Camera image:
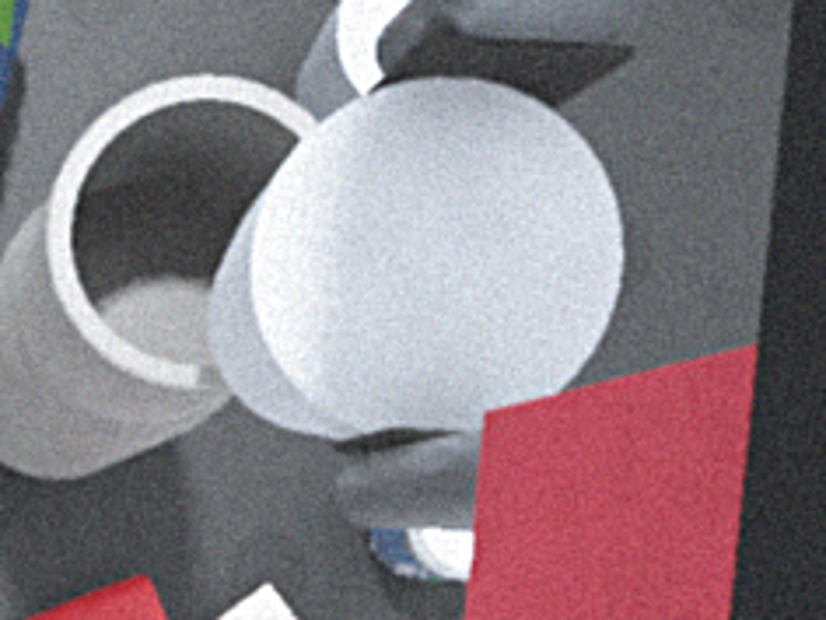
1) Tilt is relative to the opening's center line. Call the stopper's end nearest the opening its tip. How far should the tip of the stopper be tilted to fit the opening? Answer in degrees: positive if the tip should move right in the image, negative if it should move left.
-2°
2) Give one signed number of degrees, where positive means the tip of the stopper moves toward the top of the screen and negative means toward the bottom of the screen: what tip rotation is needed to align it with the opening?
-2
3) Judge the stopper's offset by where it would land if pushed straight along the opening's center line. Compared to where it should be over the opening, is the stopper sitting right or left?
right
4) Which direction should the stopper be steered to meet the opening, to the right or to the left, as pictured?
It should be steered to the left.
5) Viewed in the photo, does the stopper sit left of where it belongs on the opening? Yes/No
No
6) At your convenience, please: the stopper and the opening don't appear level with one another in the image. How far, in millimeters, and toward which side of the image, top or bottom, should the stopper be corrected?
Toward the top, 10.4 mm
